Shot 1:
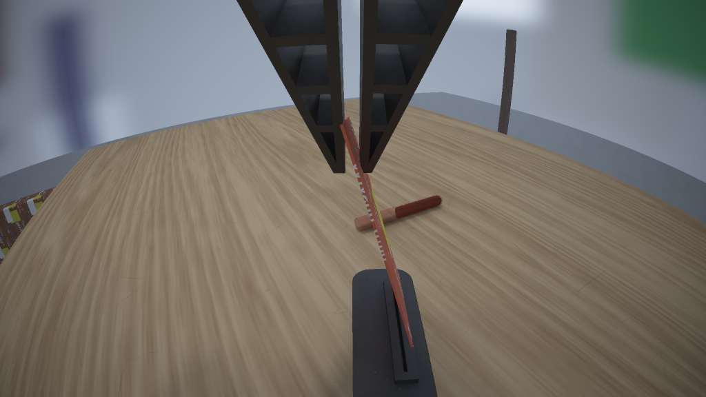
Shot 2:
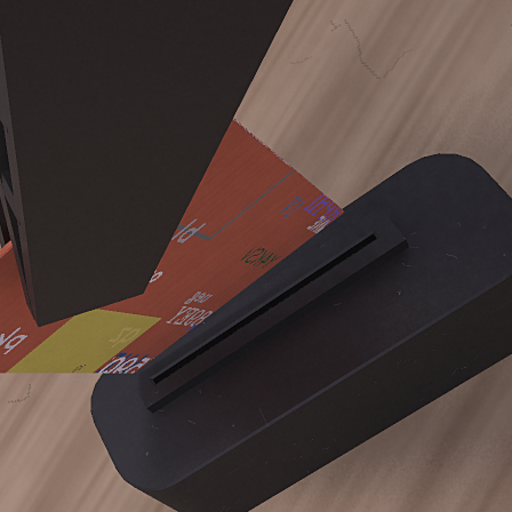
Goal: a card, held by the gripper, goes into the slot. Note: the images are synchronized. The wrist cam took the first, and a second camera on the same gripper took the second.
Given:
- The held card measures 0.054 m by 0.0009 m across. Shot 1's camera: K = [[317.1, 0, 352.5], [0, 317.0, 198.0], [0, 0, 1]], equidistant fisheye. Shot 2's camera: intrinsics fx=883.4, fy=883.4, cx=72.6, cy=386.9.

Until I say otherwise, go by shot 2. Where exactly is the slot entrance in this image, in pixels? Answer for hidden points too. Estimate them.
(259, 310)

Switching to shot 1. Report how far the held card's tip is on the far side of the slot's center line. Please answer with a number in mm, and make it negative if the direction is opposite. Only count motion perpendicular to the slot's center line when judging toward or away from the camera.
+3.2

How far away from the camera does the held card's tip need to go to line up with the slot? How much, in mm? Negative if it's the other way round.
-3.2

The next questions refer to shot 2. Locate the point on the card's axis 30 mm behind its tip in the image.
(180, 282)

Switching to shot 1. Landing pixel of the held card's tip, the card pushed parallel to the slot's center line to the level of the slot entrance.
(403, 317)

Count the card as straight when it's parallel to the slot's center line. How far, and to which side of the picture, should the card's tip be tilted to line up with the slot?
19° to the left

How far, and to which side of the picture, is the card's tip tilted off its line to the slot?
19° to the right

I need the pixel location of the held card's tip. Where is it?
(404, 307)

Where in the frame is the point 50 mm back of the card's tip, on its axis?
(374, 208)

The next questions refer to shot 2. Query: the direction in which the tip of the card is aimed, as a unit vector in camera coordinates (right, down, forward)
[0.46, -0.02, 0.89]

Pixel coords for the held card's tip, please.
(232, 295)

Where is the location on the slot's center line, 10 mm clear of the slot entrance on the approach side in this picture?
(245, 290)

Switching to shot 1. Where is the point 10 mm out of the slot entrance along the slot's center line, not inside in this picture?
(400, 308)

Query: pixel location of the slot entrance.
(399, 322)

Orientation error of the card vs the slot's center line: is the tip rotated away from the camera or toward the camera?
toward

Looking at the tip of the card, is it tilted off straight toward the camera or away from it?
Toward

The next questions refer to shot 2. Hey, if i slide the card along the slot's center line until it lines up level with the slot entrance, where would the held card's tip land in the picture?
(243, 309)
